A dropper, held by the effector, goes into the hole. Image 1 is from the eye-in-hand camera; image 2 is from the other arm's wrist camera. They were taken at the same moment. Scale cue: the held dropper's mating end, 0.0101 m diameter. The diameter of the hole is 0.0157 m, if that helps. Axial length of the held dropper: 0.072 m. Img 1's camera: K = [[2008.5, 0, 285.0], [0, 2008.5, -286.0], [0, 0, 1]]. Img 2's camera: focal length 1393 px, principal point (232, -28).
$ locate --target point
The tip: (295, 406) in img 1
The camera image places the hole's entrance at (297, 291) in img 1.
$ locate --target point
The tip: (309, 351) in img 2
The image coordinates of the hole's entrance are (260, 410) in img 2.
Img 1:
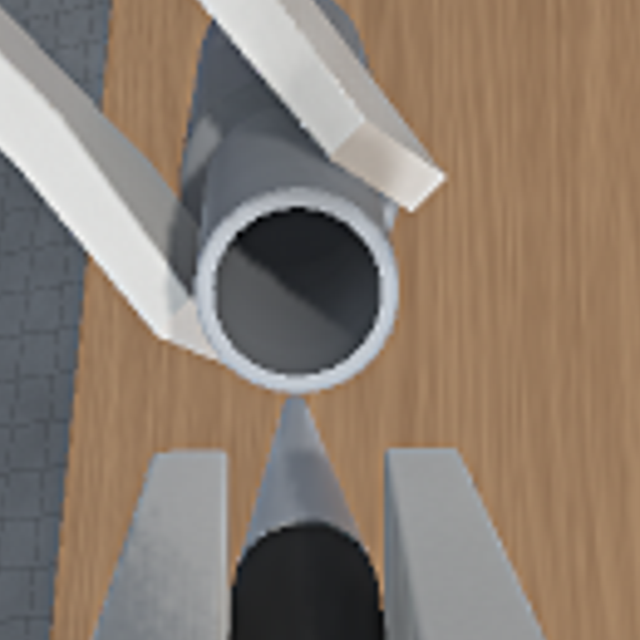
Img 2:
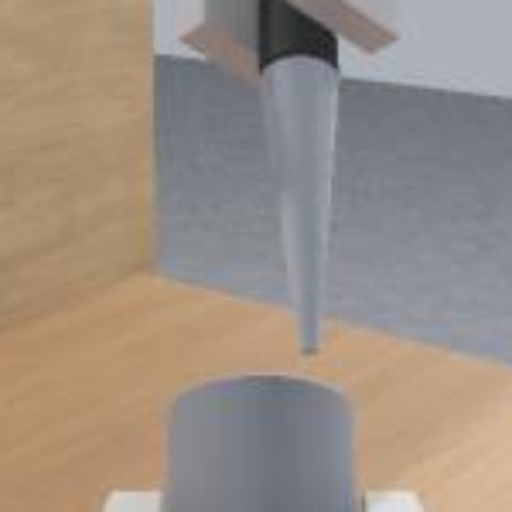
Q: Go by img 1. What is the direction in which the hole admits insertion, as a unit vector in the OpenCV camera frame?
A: [-0.01, -0.01, 1.00]

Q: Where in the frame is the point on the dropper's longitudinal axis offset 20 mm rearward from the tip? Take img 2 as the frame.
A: (303, 195)

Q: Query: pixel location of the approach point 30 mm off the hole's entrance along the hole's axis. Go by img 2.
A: (257, 164)

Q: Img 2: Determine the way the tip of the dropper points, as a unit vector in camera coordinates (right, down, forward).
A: [0.00, 0.76, -0.65]

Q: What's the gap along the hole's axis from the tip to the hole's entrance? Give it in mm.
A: 9 mm

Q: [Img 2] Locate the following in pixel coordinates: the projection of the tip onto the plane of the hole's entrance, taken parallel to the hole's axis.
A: (312, 430)

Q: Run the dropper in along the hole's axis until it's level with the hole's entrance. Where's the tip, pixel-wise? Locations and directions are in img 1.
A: (293, 372)

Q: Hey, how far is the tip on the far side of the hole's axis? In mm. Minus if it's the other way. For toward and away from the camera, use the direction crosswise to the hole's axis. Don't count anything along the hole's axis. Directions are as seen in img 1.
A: 7

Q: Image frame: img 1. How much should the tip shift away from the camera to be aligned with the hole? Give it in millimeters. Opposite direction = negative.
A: -7
